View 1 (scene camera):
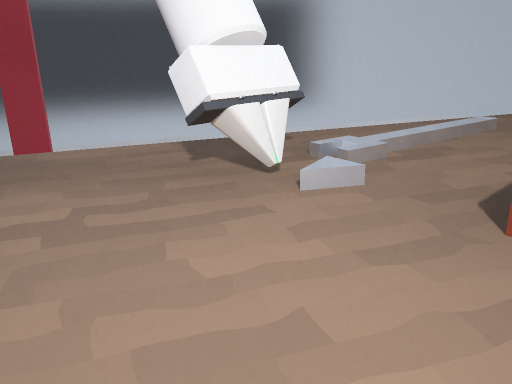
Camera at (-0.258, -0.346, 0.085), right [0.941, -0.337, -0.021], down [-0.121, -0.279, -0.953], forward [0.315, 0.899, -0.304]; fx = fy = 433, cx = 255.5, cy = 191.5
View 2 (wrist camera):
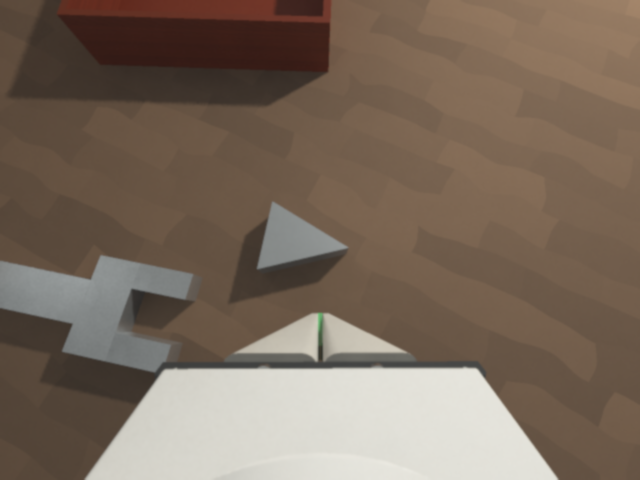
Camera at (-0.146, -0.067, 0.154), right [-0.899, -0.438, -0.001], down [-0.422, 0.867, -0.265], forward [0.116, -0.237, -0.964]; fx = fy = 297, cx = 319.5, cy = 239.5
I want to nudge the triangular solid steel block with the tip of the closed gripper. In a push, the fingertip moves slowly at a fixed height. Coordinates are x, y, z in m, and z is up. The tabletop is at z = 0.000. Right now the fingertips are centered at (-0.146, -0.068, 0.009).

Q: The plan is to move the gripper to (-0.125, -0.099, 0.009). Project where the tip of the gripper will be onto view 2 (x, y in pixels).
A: (311, 244)

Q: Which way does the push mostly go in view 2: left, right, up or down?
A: up

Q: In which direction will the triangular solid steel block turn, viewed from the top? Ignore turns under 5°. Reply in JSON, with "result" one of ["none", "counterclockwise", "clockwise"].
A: {"result": "counterclockwise"}

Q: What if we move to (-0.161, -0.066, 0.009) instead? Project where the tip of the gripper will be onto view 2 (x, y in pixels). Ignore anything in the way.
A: (348, 337)

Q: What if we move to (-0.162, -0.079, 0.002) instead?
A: (360, 313)

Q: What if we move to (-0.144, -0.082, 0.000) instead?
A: (329, 292)
